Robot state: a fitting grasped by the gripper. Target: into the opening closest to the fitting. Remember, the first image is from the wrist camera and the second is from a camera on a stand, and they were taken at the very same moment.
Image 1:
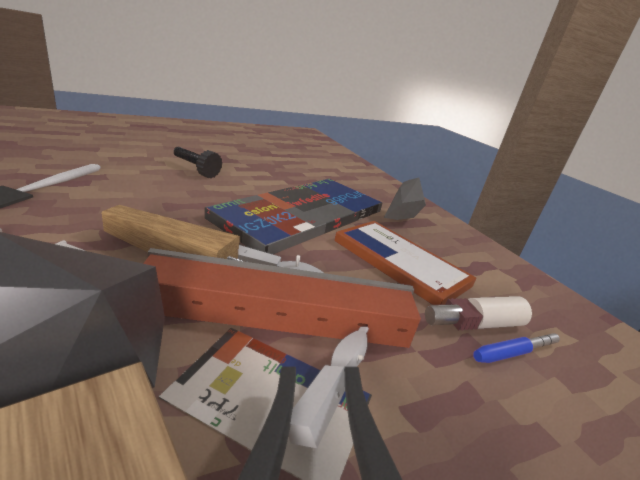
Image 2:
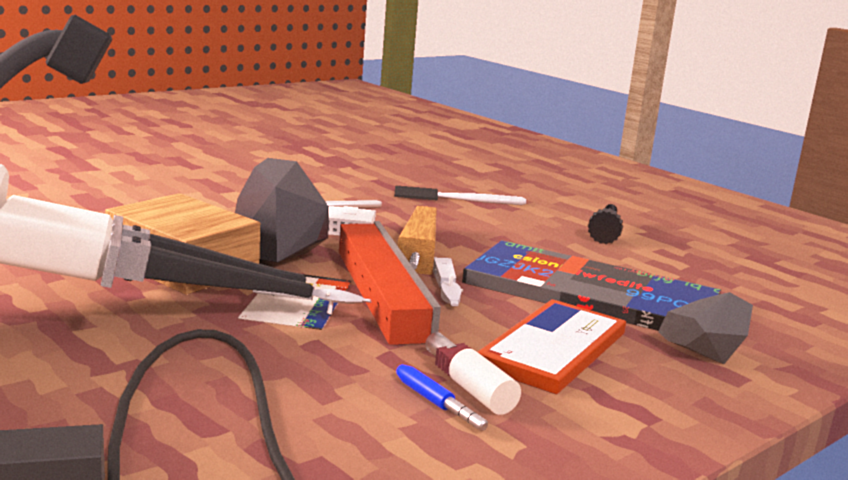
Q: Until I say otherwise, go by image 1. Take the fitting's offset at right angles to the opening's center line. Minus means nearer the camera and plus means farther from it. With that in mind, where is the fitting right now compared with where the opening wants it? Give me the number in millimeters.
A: -2.1 mm
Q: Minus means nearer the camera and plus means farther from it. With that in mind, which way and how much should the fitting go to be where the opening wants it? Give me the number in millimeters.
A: +2.1 mm
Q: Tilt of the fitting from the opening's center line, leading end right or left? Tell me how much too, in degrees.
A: Right, 24.9°
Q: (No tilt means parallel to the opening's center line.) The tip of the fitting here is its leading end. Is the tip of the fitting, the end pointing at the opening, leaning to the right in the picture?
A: Yes
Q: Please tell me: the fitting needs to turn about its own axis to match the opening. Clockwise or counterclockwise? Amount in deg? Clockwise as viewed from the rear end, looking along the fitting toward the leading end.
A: Hard to tell from this view: somewhere between 45.0° clockwise and 16.0° clockwise. I'd look again from closer, or from another side.
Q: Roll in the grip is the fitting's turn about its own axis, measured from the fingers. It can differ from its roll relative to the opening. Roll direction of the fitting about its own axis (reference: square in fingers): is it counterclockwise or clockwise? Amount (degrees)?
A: Can't tell exactly from this view: probably between 2.0° clockwise and 26.0° counterclockwise. I'd look again from closer, or from another side.
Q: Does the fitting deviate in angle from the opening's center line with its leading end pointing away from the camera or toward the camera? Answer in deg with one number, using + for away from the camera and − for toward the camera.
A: 9.2
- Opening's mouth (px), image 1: [362, 325]
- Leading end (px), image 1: [364, 328]
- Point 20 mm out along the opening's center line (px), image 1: [366, 351]
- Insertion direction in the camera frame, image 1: [0.00, -0.48, 0.88]
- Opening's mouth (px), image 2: [378, 304]
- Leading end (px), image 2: [370, 301]
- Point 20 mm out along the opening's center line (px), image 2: [347, 305]
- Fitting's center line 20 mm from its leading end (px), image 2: [340, 296]
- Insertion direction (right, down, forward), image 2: [0.96, -0.01, 0.28]
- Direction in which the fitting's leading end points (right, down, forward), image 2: [0.98, 0.13, -0.15]
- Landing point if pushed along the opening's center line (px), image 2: [378, 300]
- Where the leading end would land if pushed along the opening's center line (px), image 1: [363, 322]
